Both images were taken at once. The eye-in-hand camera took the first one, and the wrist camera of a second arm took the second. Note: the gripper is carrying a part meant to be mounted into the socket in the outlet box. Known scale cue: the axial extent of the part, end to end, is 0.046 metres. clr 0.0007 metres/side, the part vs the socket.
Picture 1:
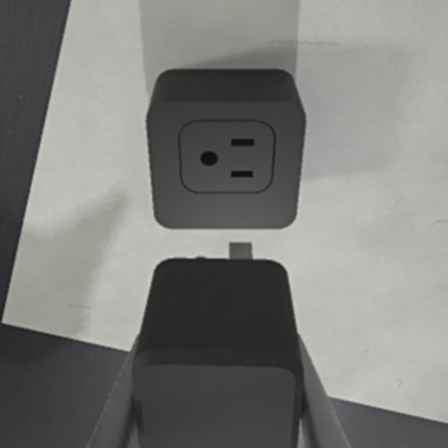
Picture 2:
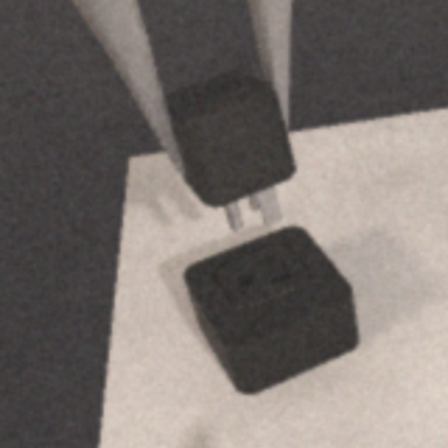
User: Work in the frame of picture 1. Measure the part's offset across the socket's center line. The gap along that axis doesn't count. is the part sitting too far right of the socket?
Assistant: no

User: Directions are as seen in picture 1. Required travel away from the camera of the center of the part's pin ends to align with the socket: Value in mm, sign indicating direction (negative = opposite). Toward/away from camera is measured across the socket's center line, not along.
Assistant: -12

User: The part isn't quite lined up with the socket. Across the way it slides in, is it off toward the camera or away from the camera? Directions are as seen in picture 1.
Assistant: away

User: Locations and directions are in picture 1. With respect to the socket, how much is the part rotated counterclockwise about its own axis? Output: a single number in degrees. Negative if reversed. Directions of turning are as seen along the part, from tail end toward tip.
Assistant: 0

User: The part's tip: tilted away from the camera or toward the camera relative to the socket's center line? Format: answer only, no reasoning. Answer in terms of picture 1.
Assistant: Away

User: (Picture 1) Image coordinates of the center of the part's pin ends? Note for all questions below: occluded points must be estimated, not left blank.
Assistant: (221, 261)

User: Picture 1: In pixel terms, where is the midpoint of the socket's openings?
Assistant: (226, 158)

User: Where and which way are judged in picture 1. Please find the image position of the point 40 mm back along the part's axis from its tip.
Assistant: (218, 388)

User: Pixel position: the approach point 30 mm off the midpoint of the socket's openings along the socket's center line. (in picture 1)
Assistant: (228, 219)

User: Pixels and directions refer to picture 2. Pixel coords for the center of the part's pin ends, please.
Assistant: (253, 221)

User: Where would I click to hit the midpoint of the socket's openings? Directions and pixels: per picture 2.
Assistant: (261, 274)

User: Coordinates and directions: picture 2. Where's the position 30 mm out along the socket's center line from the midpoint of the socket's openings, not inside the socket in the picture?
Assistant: (246, 209)

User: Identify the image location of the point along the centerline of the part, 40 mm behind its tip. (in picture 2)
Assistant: (220, 112)

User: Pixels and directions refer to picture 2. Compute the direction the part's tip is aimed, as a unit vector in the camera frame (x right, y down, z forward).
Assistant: [0.18, 0.79, 0.59]

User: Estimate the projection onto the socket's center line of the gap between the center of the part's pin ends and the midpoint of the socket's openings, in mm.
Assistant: 34 mm

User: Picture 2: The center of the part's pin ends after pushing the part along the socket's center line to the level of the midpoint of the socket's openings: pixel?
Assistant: (270, 294)

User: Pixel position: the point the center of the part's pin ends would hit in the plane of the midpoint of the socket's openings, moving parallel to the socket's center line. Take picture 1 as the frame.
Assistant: (221, 188)
